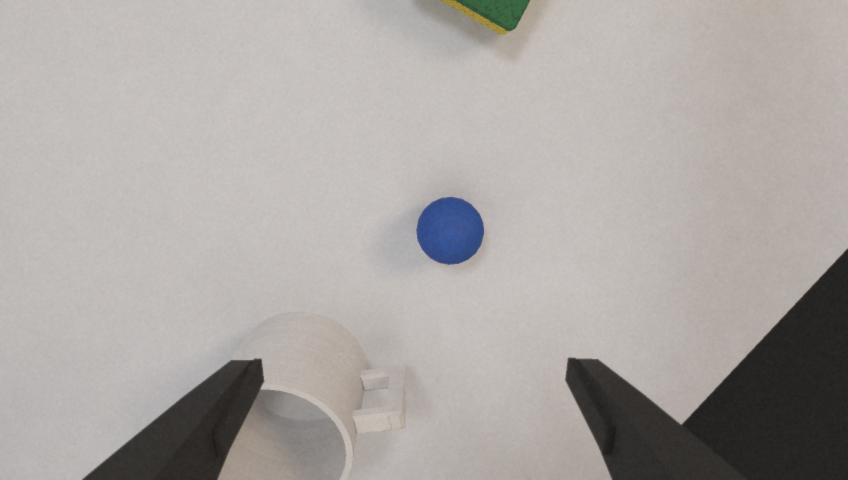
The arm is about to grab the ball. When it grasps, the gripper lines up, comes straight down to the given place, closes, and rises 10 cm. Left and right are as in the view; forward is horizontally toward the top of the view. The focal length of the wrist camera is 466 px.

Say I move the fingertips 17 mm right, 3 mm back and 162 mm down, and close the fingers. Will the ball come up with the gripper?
No

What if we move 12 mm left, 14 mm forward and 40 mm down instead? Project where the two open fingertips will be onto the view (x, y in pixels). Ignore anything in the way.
[260, 248] and [490, 248]

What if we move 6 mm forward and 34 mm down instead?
[297, 283] and [532, 282]
